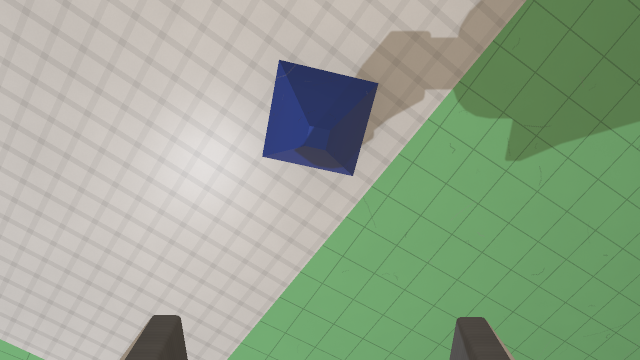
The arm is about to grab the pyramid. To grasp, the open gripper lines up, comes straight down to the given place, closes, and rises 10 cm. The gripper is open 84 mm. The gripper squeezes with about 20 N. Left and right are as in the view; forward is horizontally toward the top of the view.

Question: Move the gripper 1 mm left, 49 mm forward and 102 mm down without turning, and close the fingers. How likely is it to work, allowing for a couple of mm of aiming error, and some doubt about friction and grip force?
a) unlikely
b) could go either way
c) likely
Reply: b

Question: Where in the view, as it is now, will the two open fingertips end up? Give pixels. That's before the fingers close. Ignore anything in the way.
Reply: [240, 126] and [395, 127]
